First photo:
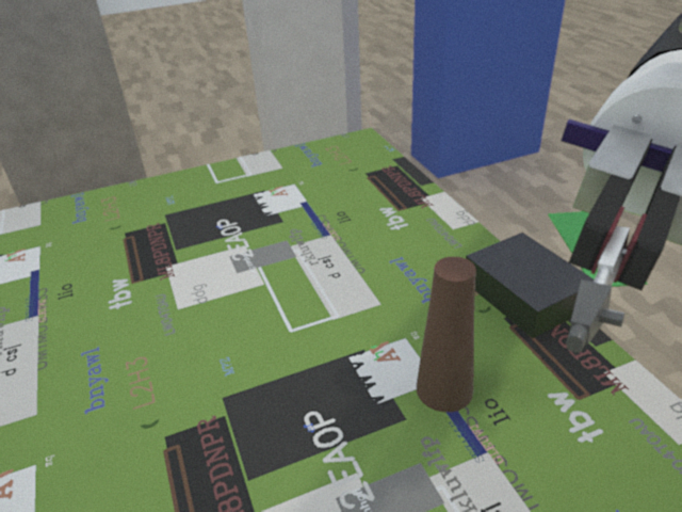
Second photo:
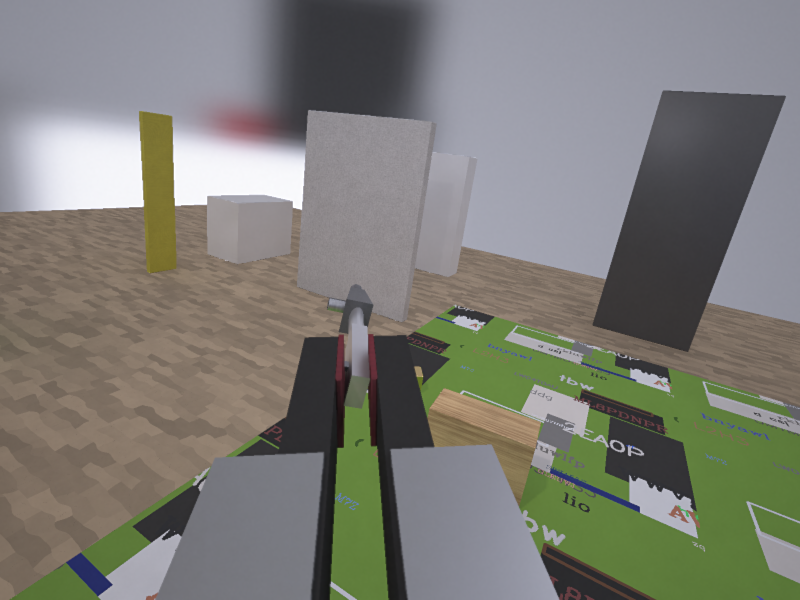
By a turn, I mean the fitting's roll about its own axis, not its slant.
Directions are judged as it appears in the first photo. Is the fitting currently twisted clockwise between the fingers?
no
